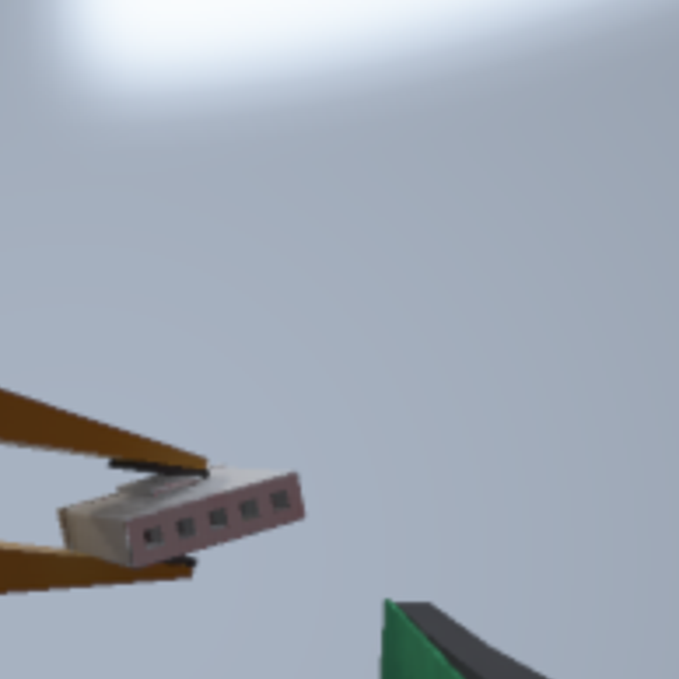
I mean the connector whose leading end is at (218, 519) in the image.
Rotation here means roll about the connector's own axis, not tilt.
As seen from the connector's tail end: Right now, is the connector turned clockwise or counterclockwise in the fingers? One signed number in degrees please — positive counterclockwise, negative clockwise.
-21
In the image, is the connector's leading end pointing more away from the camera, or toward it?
Toward
